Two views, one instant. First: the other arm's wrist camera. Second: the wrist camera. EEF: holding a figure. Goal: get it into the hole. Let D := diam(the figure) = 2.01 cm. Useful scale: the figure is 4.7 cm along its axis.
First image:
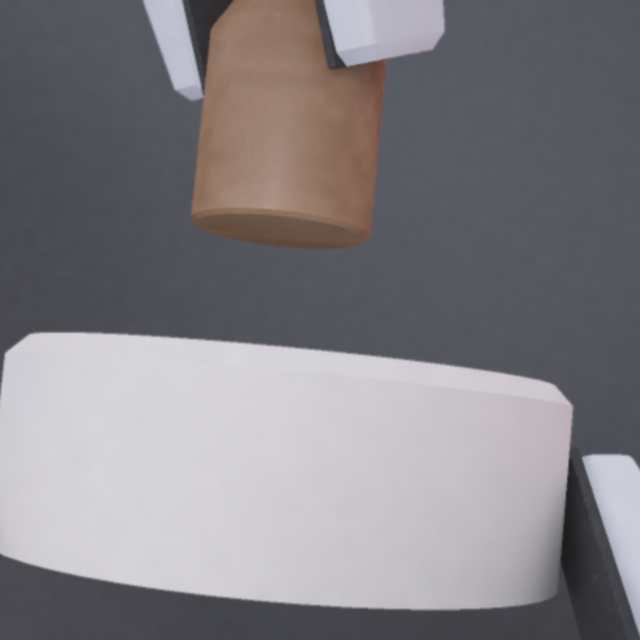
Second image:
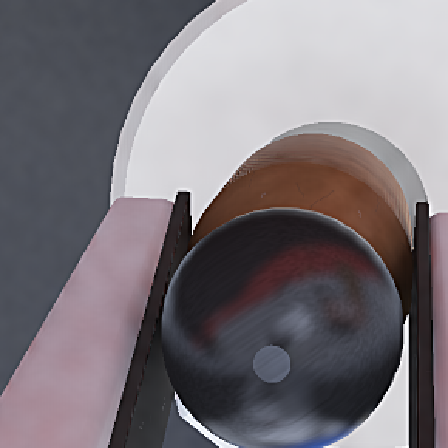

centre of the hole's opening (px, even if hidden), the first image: (262, 362)
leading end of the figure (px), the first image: (280, 232)
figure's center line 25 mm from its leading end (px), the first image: (302, 15)
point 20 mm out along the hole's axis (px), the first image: (279, 182)
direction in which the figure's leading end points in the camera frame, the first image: [-0.09, 0.99, -0.08]
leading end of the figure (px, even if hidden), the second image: (313, 229)
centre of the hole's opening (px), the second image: (330, 220)
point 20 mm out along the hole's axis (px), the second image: (322, 259)
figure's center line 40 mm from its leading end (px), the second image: (281, 334)
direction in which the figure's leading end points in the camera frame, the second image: [0.03, -0.07, 1.00]
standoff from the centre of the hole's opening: 0.0148 m
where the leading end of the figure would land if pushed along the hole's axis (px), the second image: (320, 203)
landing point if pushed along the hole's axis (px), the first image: (267, 364)
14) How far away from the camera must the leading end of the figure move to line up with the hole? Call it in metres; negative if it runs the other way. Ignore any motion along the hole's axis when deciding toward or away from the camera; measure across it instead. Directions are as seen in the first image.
-0.0022
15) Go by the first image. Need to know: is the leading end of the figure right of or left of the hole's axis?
right
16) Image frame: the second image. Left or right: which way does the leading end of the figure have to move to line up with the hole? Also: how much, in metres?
right, 0.0012 m
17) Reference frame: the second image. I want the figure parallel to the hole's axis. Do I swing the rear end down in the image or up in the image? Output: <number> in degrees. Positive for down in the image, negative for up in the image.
1
